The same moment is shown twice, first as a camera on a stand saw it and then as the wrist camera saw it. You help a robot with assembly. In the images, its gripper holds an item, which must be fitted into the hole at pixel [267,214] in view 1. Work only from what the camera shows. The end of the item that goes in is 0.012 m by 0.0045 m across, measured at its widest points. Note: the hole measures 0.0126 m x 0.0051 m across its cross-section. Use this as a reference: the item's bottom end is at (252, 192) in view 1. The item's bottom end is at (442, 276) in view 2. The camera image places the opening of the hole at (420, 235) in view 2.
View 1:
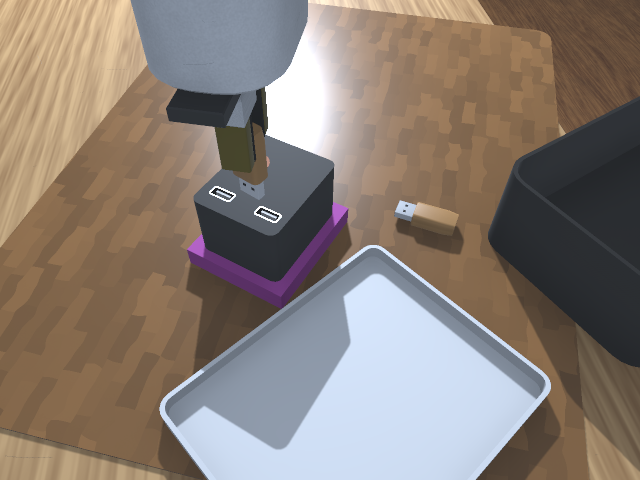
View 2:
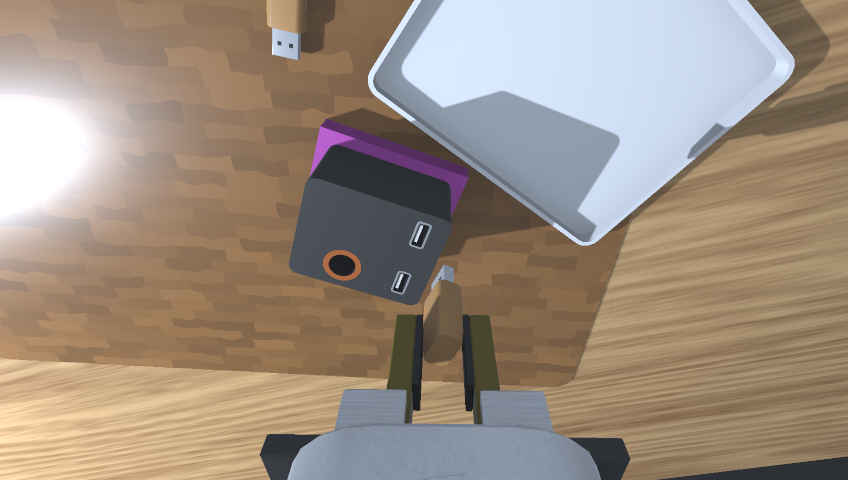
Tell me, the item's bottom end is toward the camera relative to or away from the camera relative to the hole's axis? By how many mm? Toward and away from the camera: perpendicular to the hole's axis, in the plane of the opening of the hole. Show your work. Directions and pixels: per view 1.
View 1: tip at (252, 192), hole at (267, 214)
View 2: tip at (442, 276), hole at (420, 235)
Let g be the gap along the axis, d the offset away from view 1's camera, and s the offset to the right in view 1
s ≈ -6.5 mm
In view 1 it looks 11.3 mm out along the axis: 0.69 g + 0.73 d + 0.01 s = 11.3
In view 2 it looks 10.8 mm across the axis (right is positive): -0.91 d - 0.42 s = 10.8
Solving: g = 25.9 mm, d = -8.9 mm
=> Toward, 8.9 mm

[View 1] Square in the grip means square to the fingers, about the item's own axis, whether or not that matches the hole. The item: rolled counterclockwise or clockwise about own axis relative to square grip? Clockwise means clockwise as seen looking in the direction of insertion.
Clockwise

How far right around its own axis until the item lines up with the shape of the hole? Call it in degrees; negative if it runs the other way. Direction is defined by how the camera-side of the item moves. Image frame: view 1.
+6

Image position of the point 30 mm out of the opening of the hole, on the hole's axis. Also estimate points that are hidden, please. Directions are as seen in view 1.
(263, 172)

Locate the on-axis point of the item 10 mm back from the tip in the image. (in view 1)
(250, 177)

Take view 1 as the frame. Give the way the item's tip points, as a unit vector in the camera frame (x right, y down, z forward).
[-0.01, 0.63, 0.77]

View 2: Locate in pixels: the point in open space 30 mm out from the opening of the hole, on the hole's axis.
(416, 275)

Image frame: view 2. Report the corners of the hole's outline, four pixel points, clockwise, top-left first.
(419, 223), (430, 226), (421, 247), (410, 244)

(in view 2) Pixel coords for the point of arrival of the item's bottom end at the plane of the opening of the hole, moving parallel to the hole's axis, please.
(442, 241)

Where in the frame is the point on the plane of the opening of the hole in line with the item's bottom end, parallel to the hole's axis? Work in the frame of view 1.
(257, 228)

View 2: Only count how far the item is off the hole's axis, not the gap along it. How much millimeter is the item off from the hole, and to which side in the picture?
10.7 mm to the right

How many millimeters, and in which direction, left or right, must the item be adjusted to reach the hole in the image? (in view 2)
10.7 mm, left
